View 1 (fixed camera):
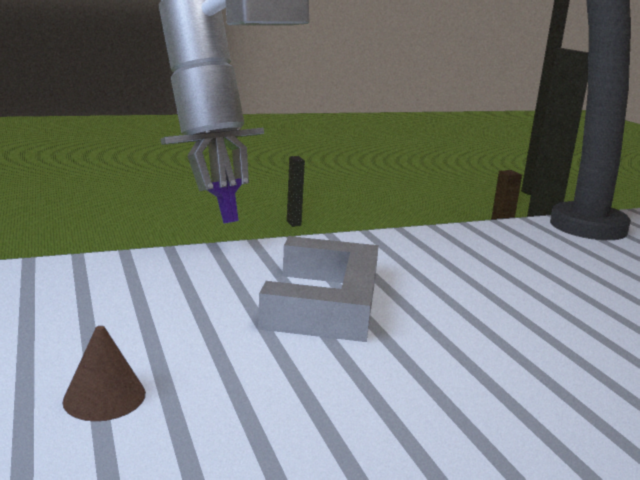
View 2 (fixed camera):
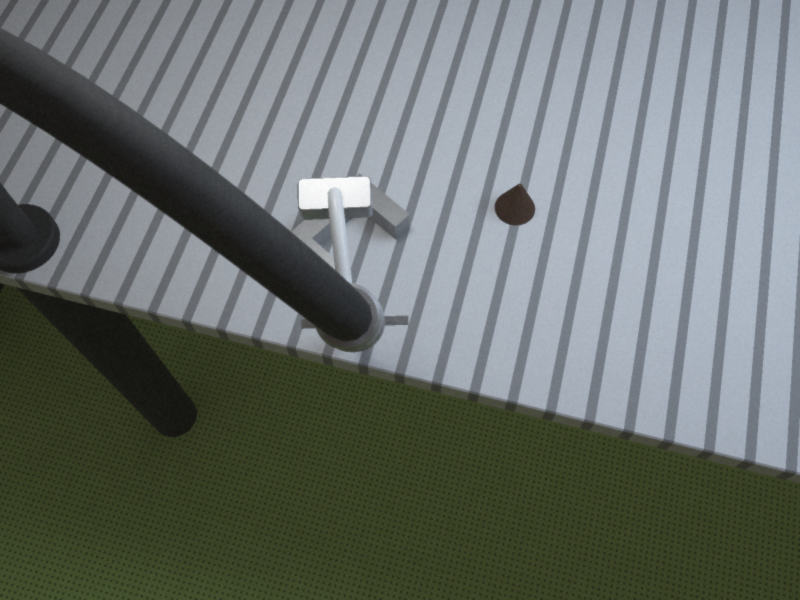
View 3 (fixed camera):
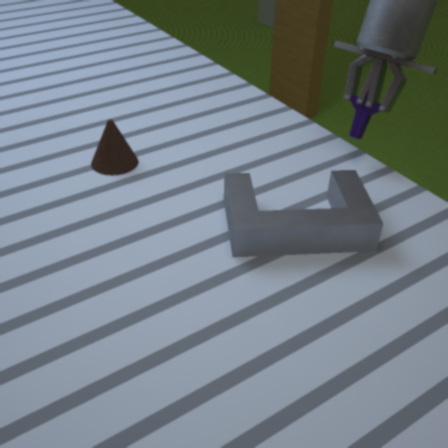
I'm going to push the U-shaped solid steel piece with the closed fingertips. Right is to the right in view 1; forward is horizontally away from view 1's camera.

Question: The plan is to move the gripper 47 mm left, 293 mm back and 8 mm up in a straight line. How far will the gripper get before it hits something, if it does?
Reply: About 252 mm
